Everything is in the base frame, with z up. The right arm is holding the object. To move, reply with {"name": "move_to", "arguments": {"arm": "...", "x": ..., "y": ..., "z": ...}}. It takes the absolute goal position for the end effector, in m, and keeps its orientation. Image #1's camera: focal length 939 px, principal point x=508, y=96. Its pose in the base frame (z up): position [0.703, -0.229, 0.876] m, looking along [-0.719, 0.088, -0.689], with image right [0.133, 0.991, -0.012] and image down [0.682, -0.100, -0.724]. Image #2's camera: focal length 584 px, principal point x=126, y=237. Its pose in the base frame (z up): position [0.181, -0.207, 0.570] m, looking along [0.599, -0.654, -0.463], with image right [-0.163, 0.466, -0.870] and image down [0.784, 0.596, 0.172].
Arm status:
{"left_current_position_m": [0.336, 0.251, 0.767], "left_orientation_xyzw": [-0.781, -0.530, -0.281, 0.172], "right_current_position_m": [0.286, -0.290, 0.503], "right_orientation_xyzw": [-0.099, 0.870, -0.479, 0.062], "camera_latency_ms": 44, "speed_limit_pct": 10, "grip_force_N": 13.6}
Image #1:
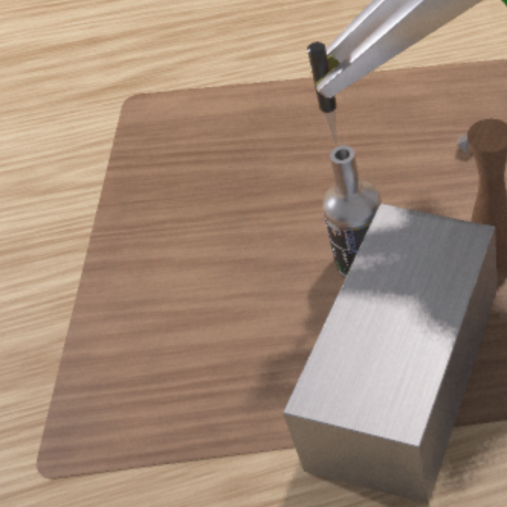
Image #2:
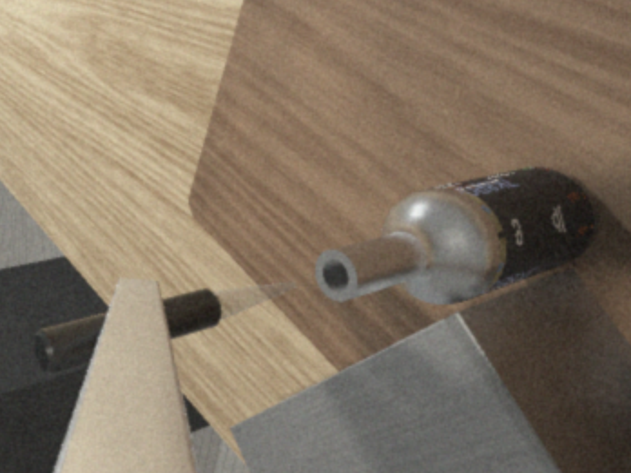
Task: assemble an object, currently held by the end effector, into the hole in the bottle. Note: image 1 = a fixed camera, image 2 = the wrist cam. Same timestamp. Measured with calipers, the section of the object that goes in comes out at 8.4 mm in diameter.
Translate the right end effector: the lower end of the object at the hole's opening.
{"name": "move_to", "arguments": {"arm": "right", "x": 0.284, "y": -0.288, "z": 0.490}}
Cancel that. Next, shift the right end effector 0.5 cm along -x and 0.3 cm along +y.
{"name": "move_to", "arguments": {"arm": "right", "x": 0.281, "y": -0.287, "z": 0.503}}
